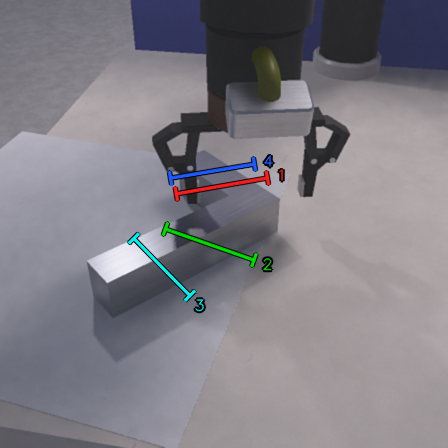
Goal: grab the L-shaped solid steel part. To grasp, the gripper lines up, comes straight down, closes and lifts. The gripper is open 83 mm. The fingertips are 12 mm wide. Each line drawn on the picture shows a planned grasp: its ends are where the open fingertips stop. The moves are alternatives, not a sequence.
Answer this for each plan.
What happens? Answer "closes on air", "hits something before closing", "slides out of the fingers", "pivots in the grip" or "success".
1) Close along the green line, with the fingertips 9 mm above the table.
pivots in the grip
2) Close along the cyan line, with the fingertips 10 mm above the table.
pivots in the grip
